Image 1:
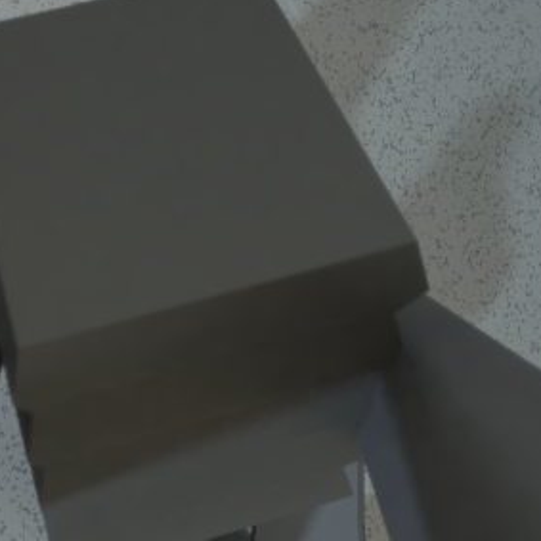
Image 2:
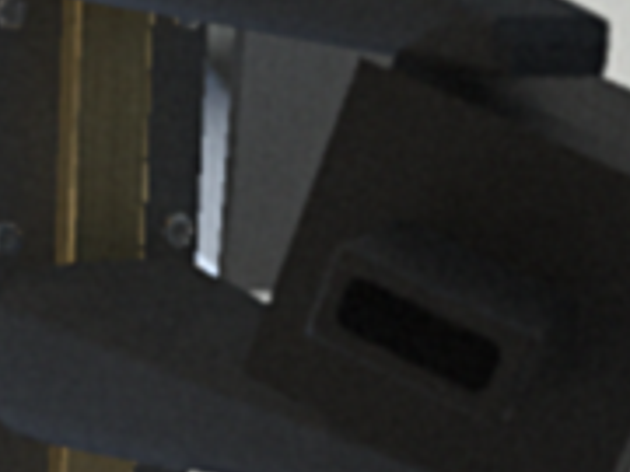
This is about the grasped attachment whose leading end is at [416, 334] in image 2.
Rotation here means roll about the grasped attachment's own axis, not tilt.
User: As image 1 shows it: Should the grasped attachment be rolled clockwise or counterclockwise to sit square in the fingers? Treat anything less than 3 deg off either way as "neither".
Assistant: clockwise

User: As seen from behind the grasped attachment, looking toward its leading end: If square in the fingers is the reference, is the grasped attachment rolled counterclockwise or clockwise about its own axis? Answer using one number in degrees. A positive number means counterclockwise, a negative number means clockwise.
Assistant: 17.9

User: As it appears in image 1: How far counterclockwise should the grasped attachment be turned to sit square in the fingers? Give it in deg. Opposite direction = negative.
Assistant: -17.9
